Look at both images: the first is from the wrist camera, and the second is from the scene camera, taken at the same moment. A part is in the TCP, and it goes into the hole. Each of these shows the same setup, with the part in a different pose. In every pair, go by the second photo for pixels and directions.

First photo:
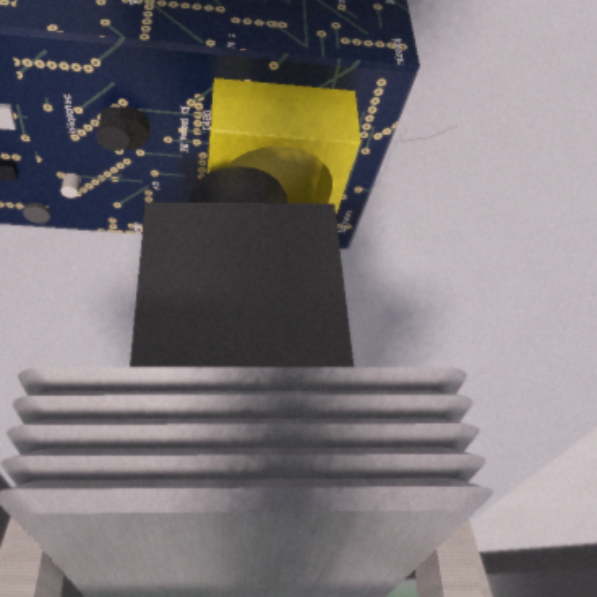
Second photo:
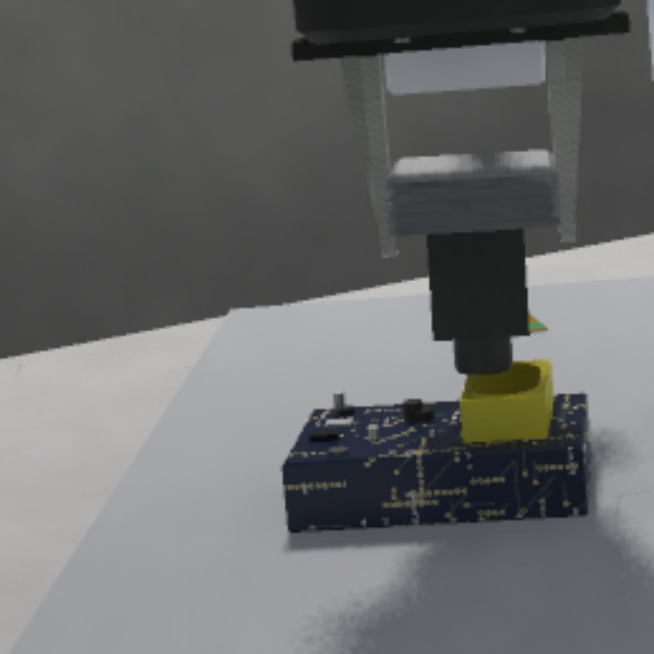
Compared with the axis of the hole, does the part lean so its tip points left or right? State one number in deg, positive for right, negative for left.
-2

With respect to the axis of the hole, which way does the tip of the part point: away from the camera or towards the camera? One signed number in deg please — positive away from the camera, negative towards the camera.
-2

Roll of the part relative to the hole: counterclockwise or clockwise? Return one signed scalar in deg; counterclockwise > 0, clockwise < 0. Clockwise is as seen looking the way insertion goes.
+4

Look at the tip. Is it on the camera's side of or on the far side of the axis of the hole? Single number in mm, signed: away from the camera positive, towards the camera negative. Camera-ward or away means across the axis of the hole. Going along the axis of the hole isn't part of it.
+2.1

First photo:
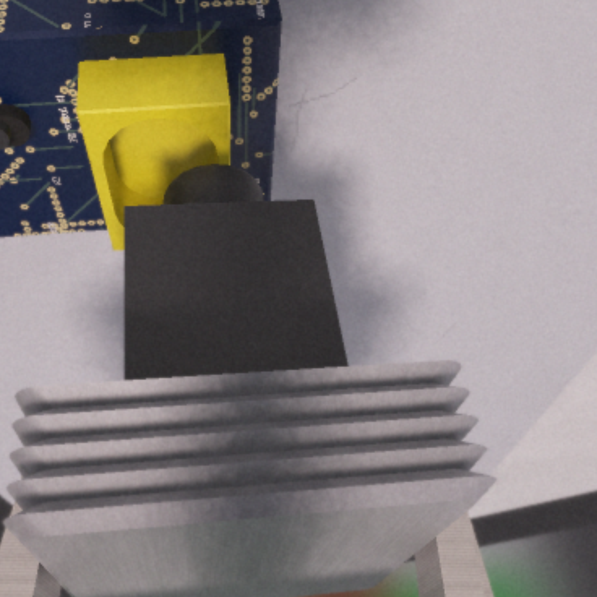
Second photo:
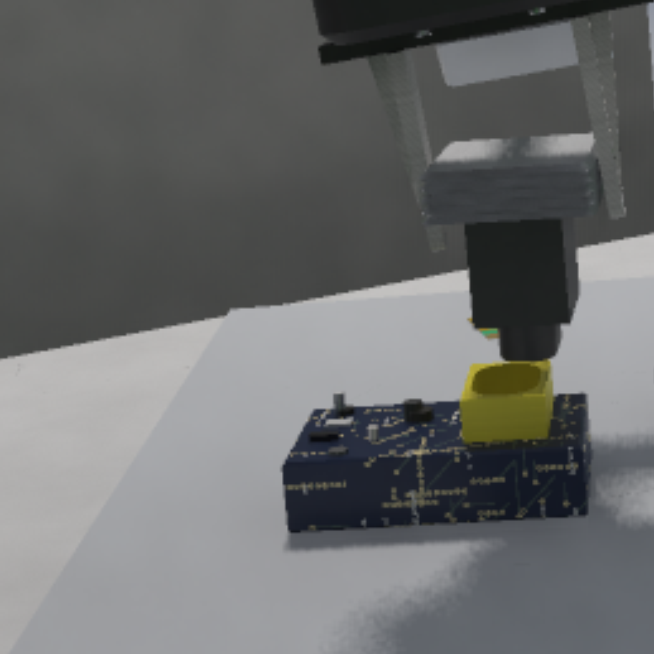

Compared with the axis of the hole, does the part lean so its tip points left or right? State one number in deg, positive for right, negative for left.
0

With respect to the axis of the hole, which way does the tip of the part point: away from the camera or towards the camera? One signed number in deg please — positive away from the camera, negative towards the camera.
0

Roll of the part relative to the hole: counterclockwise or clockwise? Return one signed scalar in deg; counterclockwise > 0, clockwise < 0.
-3

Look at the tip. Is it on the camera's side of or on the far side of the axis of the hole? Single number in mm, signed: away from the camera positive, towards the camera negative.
-1.0

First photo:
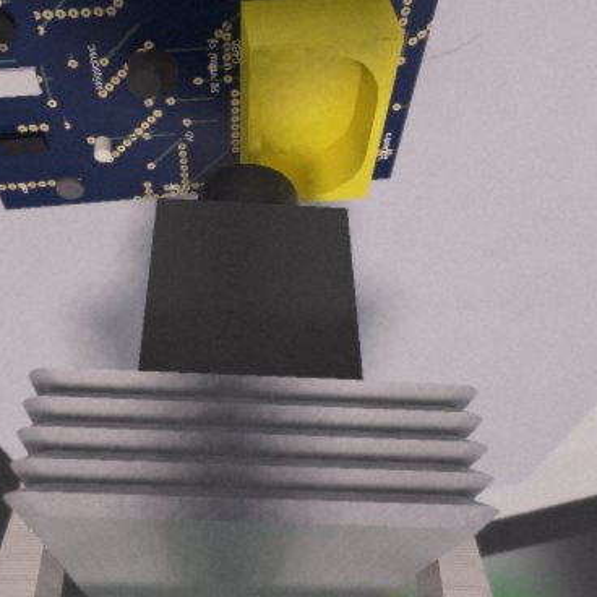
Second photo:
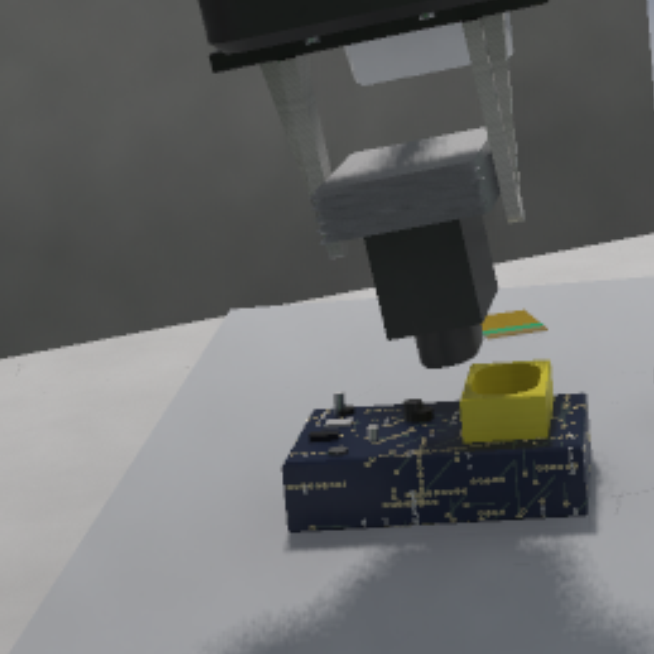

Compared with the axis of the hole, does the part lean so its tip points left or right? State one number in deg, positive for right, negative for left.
+8

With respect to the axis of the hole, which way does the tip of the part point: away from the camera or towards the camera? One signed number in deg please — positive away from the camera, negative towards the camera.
+1

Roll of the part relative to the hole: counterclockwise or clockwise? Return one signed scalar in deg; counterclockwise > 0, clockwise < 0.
-3

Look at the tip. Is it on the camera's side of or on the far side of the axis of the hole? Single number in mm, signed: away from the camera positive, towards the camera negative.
-7.1
